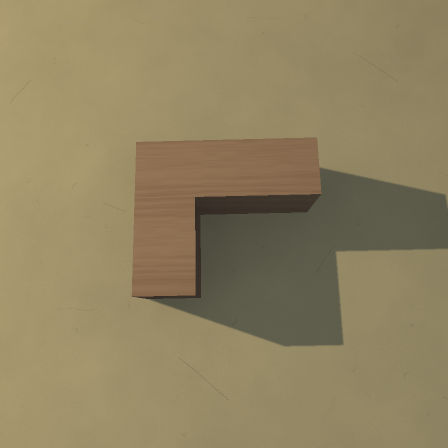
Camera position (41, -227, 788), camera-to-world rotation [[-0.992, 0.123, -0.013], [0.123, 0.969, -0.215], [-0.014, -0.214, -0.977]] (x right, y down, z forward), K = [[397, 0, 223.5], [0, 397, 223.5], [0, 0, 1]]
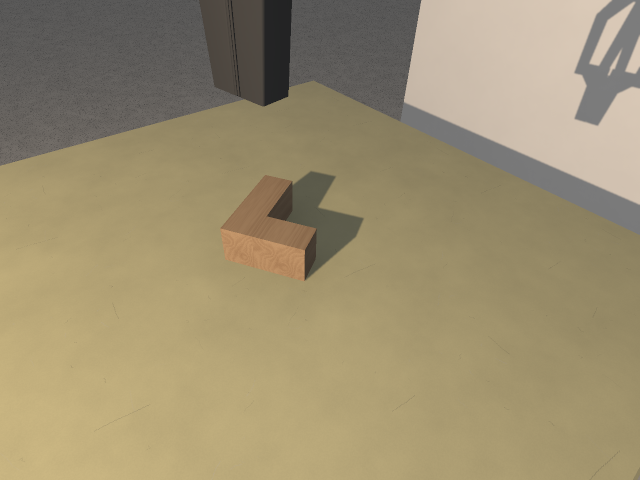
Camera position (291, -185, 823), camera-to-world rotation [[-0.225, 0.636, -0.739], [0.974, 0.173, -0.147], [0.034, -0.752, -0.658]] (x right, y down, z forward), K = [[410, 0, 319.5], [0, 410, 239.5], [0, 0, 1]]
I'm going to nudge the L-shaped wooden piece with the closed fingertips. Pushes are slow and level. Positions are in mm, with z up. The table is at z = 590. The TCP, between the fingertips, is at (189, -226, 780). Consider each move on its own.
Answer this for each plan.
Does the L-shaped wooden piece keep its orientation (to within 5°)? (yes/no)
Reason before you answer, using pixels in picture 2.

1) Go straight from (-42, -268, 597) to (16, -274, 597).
Center of mass: (268, 228)
Path: (305, 183) to (282, 217)
The line of the push goes through the center of mass.
That leaves almost no lever to turn it.
Answer: yes

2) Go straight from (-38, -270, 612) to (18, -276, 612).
Center of mass: (268, 228)
Path: (302, 172) to (279, 204)
Looking along the push, its line passes 1 mm right of the center of mass.
That leaves almost no lever to turn it.
Answer: yes
